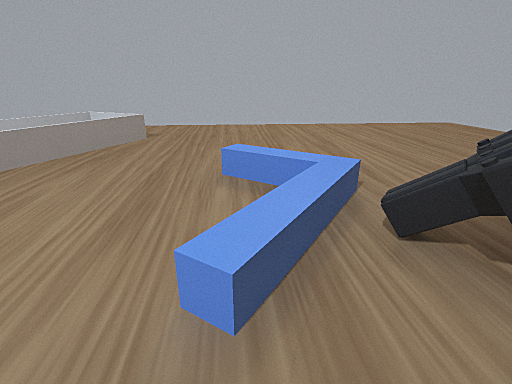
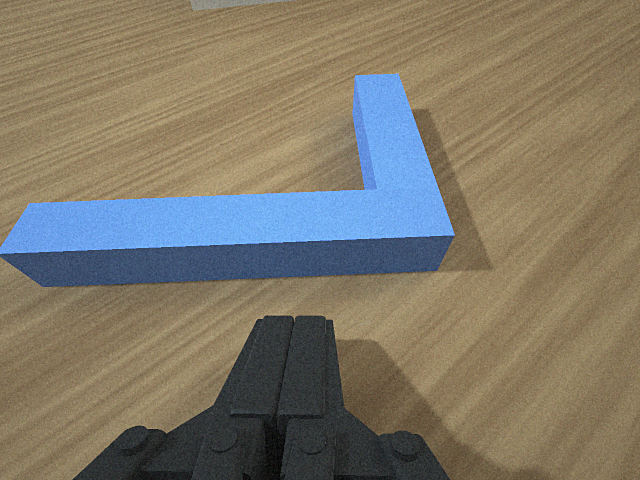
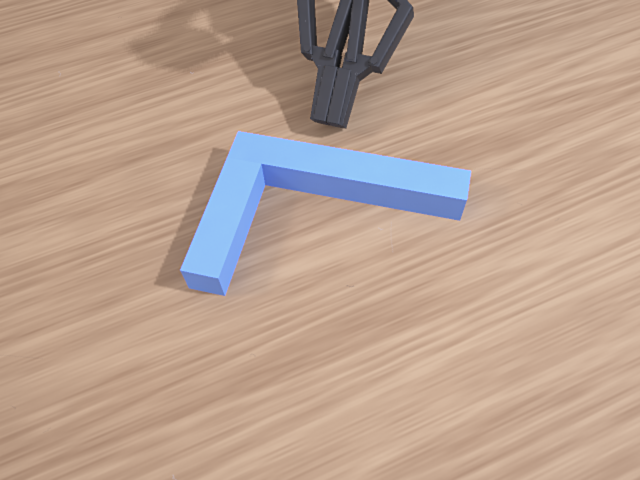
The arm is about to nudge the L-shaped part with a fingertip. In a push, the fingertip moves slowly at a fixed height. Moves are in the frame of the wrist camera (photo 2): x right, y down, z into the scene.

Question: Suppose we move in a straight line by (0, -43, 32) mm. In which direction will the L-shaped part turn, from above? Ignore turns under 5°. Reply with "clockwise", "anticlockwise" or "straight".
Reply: straight

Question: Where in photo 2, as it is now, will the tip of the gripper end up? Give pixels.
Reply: (300, 210)

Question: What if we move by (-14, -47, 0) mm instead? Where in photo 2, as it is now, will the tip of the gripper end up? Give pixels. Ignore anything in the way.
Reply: (249, 188)

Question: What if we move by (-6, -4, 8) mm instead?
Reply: (278, 324)

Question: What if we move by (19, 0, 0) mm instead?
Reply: (360, 345)
